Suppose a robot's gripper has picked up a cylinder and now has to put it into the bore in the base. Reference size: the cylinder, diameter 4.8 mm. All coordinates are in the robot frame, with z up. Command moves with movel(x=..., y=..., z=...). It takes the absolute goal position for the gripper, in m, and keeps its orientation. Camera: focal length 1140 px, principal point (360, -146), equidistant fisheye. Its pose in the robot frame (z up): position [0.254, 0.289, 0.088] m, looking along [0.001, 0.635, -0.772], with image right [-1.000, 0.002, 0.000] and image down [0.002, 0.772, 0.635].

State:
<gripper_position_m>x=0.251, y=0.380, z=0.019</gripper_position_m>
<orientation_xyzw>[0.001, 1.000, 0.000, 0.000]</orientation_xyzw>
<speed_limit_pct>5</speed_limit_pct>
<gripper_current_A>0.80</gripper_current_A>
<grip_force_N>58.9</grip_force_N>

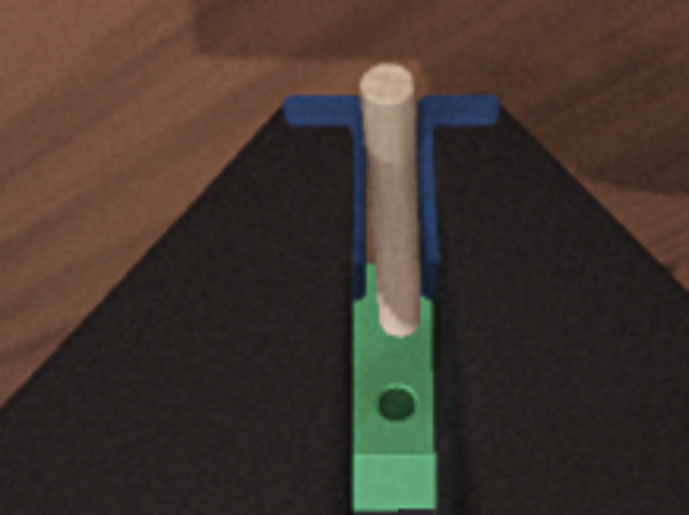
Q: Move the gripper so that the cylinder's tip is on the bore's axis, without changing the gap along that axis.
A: movel(x=0.251, y=0.380, z=0.017)
